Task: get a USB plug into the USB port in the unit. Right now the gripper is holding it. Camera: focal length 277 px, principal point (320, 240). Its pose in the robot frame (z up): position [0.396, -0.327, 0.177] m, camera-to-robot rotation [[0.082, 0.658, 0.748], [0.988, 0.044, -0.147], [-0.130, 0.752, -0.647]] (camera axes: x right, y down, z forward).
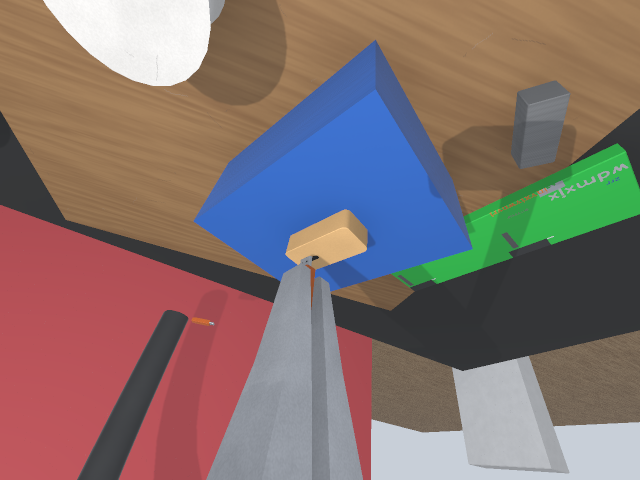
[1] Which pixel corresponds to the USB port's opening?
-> (312, 258)
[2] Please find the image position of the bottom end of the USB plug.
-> (306, 258)
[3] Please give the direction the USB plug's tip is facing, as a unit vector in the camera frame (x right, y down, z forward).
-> [0.08, -0.81, 0.58]
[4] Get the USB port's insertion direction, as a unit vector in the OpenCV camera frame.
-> [0.13, -0.75, 0.65]
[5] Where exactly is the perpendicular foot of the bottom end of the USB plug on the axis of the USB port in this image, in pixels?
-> (311, 262)
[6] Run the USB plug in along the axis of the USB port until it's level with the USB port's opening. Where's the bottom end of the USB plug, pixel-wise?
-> (307, 254)
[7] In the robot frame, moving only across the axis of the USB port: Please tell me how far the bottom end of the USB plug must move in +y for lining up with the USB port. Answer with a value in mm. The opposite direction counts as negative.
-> 2.6
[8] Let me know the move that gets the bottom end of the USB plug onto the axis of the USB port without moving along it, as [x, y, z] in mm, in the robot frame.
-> [3.8, 2.6, 0.0]
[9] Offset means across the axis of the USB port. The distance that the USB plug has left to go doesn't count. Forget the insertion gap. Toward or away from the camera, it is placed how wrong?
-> Too much toward the camera
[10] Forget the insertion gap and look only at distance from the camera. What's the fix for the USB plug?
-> Move it away from the camera.
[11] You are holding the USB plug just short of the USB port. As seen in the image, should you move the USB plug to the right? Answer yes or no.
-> Yes
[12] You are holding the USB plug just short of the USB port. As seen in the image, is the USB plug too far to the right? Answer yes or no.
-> No
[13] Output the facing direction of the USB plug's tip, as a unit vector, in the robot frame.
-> [-0.09, -0.05, -1.00]
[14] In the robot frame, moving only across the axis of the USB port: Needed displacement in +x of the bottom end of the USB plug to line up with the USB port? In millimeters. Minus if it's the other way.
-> 3.8
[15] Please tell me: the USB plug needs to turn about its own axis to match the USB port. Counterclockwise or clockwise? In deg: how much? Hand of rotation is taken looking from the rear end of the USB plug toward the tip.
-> Can't tell exactly from this view: somewhere between 6.0 degrees clockwise and 22.0 degrees counterclockwise. A closer look or another angle would help.
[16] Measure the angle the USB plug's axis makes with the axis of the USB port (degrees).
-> 5.7 degrees
